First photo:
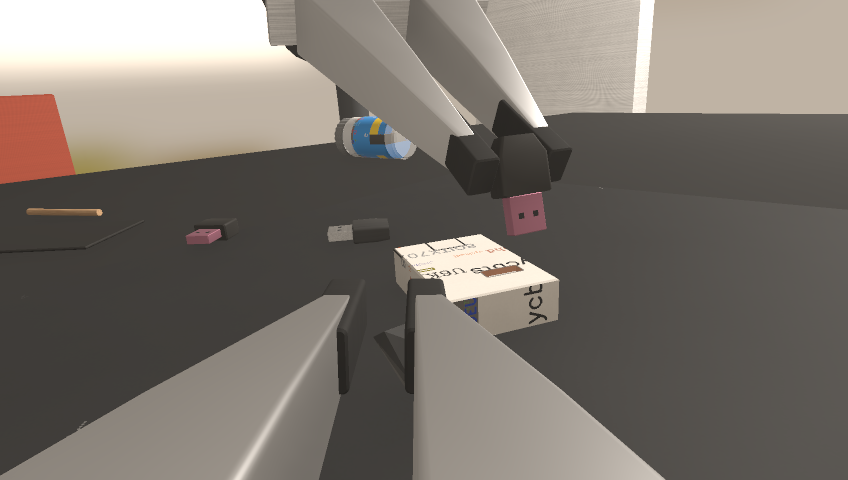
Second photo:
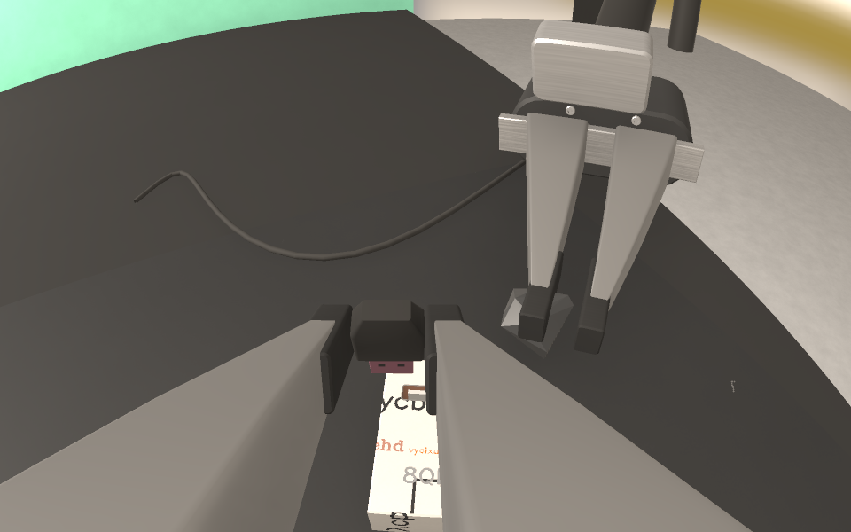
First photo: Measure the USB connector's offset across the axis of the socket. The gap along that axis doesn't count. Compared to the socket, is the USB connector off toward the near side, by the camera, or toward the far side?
Toward the far side, 4.0 mm.
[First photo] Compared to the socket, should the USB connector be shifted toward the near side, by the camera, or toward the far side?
Toward the near side, 4.0 mm.
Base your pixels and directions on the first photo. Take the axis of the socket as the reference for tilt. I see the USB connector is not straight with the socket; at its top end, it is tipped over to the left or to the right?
It is tipped to the left.
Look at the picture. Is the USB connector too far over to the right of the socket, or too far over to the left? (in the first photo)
right
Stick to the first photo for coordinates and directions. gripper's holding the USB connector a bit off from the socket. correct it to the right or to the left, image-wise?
to the left
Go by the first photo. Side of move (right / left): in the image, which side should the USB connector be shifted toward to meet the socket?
Left
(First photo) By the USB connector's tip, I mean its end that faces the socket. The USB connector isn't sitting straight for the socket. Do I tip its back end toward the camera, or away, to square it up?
Toward
